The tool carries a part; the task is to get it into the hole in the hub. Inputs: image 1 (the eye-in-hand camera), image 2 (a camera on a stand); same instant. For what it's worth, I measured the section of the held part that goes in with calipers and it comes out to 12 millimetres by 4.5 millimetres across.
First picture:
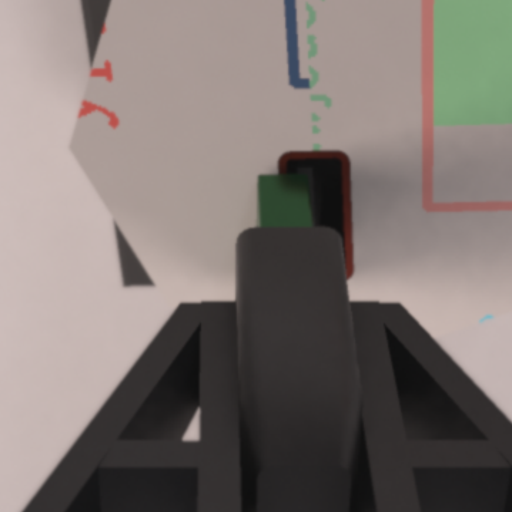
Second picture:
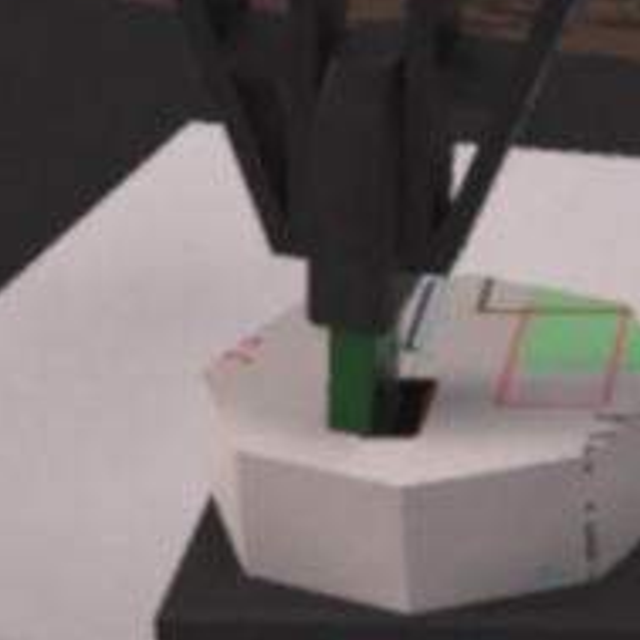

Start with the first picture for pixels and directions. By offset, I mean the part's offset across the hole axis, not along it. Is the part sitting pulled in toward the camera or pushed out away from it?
Pushed out away from the camera, 1.4 mm.

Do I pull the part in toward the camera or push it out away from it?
Pull it in toward the camera, 1.4 mm.

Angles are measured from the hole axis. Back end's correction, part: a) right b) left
b

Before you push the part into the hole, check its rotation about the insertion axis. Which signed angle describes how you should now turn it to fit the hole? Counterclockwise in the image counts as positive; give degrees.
+5°

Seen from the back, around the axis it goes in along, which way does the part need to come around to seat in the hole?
Counterclockwise

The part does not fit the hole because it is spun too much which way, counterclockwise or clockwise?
clockwise

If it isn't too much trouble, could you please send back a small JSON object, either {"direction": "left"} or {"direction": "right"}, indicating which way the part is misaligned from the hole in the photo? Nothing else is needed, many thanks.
{"direction": "left"}

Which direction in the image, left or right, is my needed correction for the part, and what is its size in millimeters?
Right, 3.1 mm
